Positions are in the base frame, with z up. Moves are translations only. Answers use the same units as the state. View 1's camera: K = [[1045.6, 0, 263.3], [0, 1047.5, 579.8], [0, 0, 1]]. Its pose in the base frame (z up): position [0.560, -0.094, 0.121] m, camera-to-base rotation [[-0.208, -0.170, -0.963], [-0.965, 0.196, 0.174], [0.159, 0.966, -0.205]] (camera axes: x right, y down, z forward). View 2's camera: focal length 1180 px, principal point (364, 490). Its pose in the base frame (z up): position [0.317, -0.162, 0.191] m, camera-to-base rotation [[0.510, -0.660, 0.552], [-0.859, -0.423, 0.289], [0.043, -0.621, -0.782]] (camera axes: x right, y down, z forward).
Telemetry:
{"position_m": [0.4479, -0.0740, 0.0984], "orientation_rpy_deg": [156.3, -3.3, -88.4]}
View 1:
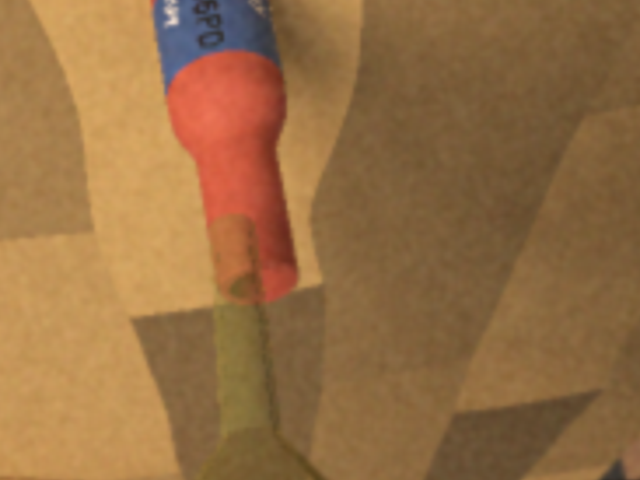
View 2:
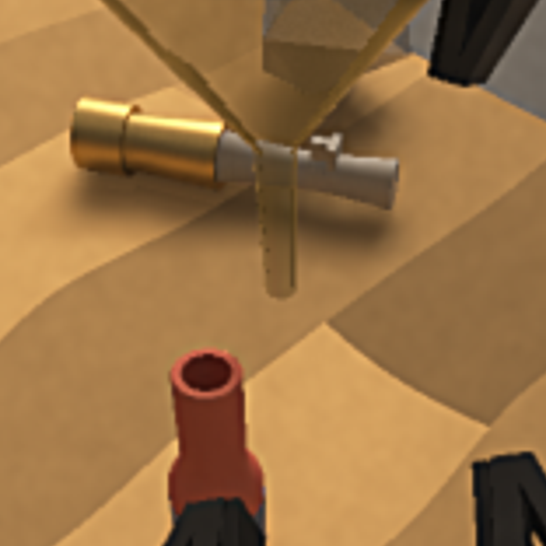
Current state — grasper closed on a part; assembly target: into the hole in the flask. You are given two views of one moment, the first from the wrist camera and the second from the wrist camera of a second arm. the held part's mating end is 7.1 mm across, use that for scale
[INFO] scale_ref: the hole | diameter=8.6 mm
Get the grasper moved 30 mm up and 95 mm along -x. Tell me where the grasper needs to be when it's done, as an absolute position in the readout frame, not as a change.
[0.3529, -0.0740, 0.1284]
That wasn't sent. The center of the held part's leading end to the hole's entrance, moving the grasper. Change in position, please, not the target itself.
[-0.0213, 0.0008, -0.0027]
